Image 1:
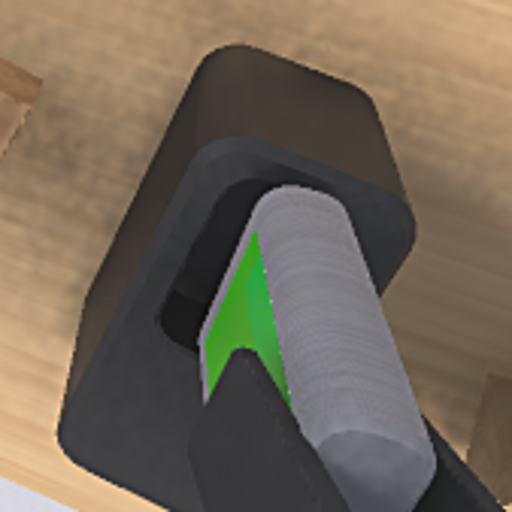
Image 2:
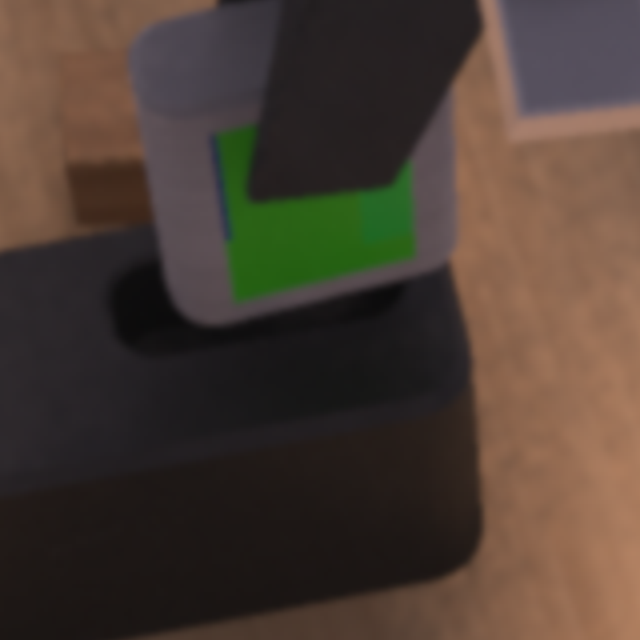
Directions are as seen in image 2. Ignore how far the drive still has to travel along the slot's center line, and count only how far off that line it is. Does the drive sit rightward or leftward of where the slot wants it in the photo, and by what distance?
Rightward, 7.3 mm
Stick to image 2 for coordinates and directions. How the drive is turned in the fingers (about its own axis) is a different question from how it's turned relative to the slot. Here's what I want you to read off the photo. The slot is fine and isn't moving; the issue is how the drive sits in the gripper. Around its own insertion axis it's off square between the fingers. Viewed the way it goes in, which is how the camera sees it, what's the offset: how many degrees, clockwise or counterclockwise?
6 degrees counterclockwise
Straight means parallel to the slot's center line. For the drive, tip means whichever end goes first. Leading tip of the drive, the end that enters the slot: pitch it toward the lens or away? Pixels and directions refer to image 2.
Toward the lens
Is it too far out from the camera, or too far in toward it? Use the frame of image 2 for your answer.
Too far in toward the camera, 2.3 mm.
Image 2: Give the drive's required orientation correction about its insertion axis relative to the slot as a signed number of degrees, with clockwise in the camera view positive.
5°
